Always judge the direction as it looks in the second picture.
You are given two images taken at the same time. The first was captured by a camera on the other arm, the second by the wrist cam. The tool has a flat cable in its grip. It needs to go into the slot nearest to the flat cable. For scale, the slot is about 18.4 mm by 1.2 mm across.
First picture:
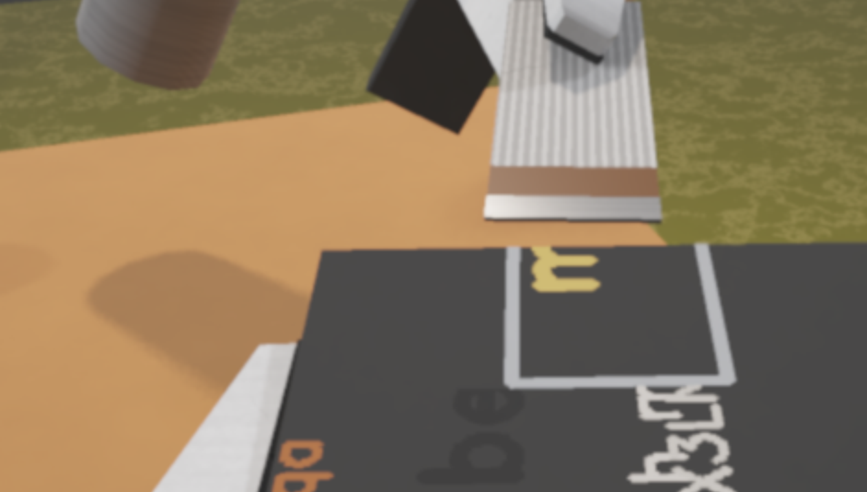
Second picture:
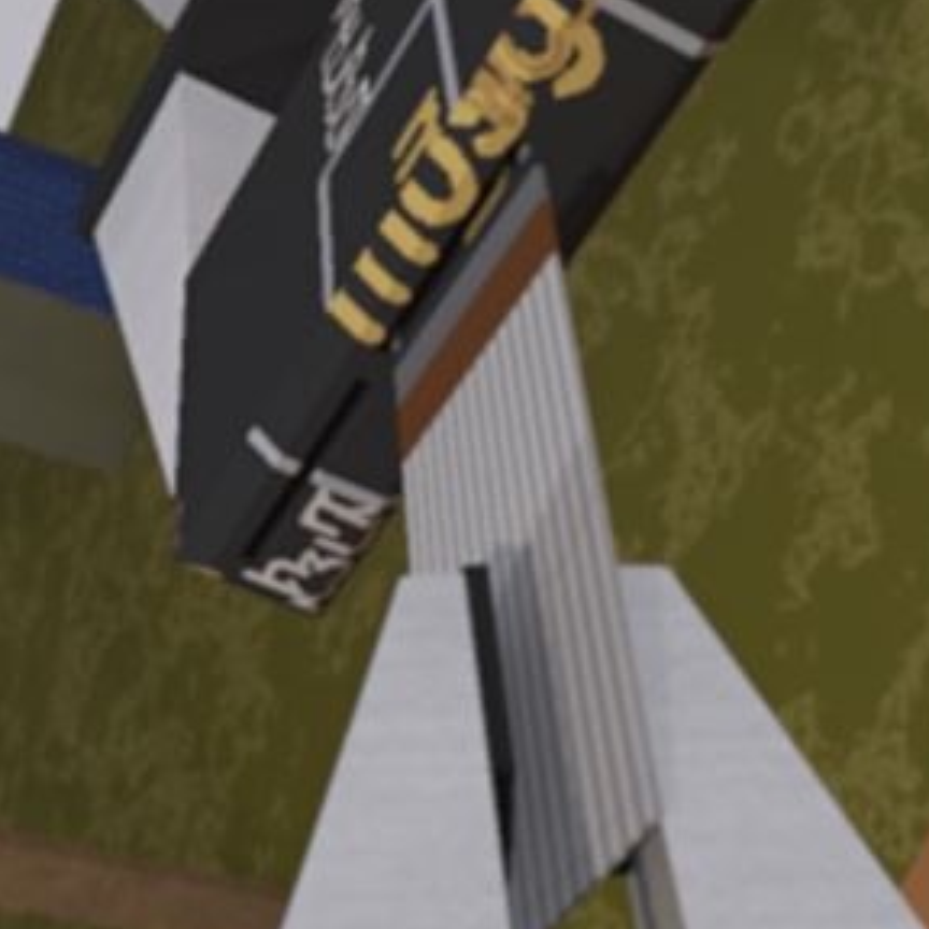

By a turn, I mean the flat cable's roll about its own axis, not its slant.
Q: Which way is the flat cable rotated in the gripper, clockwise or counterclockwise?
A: clockwise
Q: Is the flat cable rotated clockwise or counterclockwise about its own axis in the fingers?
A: clockwise
